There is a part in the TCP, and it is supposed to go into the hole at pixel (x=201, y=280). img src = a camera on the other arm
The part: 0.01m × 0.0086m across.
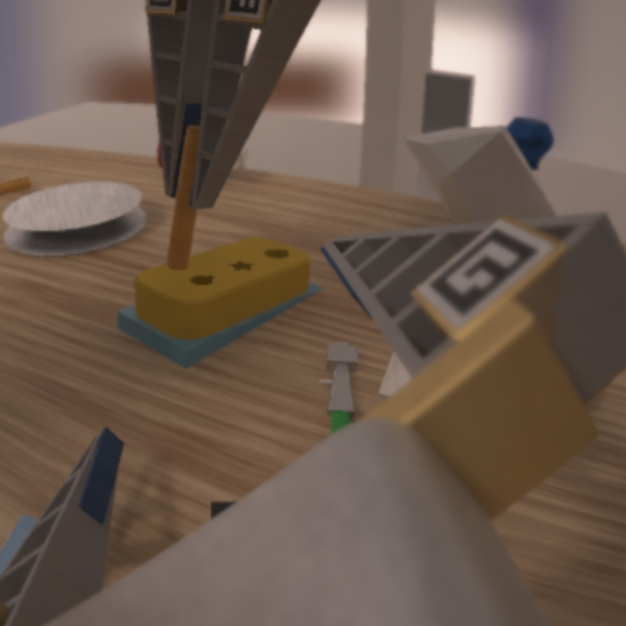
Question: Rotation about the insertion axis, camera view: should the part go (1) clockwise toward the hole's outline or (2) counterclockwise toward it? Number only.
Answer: 1
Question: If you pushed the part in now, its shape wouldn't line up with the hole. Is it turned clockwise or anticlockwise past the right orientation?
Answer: It's turned anticlockwise past it.
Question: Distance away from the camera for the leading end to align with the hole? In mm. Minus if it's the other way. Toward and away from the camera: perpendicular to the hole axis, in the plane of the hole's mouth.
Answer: 5
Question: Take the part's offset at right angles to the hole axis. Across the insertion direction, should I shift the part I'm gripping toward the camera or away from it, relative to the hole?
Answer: I should shift it away from the camera.
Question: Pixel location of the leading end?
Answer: [176, 266]
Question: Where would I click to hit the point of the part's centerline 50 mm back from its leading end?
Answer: [197, 137]
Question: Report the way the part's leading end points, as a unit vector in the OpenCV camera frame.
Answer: [-0.18, 0.89, 0.41]
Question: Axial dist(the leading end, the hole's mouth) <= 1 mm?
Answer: No
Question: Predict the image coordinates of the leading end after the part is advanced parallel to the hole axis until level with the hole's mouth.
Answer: [176, 285]
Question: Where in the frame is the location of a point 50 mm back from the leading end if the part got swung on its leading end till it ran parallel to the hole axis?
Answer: [178, 136]
